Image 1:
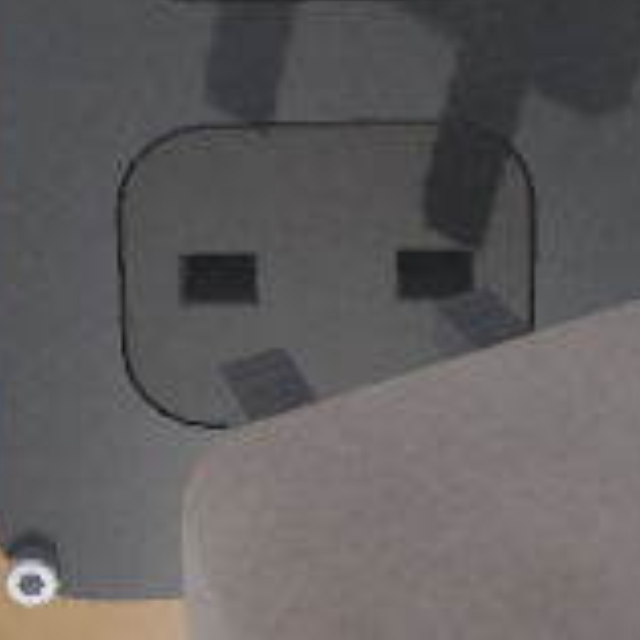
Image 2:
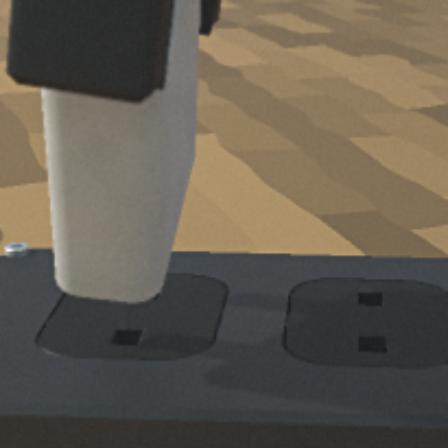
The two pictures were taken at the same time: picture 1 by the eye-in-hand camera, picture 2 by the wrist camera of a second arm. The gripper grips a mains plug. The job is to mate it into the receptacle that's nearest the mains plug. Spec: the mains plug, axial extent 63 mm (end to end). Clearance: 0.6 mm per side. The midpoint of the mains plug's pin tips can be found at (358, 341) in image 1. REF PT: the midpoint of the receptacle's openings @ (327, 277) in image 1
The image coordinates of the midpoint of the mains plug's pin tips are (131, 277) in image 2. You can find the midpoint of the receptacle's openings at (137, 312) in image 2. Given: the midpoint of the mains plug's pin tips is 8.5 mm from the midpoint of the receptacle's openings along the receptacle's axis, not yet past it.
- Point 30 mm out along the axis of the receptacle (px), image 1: (346, 549)
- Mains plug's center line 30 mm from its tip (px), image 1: (554, 595)
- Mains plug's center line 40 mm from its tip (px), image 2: (129, 113)
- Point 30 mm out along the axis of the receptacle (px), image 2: (132, 168)
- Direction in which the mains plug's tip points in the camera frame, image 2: [-0.09, 0.76, 0.64]
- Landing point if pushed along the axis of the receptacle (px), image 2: (133, 317)
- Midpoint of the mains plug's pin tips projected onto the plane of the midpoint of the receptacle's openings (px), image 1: (351, 280)
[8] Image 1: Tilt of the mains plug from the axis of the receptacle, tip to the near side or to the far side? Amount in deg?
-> Far side, 3.9°
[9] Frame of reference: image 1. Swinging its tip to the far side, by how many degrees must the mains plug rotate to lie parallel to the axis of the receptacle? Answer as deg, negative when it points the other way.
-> -3.9
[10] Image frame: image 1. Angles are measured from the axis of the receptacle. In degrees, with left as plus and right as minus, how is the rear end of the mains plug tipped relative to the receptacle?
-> -23.1°
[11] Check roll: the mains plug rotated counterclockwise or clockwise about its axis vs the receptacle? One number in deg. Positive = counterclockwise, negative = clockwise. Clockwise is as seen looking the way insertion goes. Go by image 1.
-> -1.1
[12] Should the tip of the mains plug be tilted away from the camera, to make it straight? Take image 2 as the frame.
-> No
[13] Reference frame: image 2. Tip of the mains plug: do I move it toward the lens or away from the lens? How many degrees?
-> Toward the lens, 23.4°
